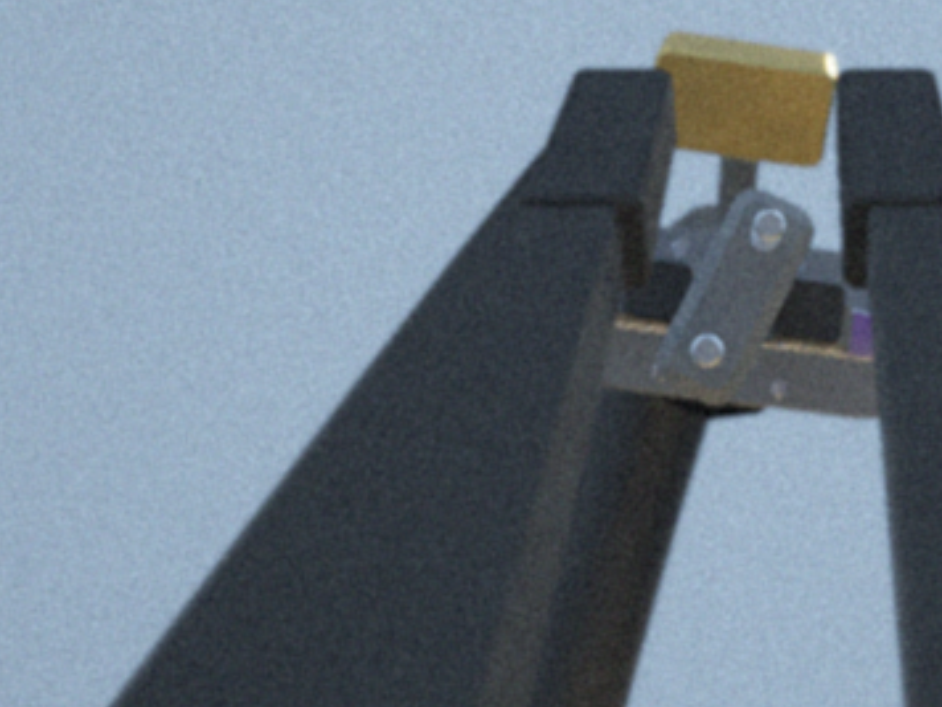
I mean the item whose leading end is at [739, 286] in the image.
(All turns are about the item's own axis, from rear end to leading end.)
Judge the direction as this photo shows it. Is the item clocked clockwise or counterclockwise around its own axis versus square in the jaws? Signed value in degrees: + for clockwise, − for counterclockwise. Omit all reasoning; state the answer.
19
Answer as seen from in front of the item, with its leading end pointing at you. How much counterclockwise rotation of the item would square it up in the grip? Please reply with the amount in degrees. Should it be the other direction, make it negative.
19
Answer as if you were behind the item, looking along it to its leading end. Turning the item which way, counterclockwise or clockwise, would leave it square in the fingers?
Clockwise
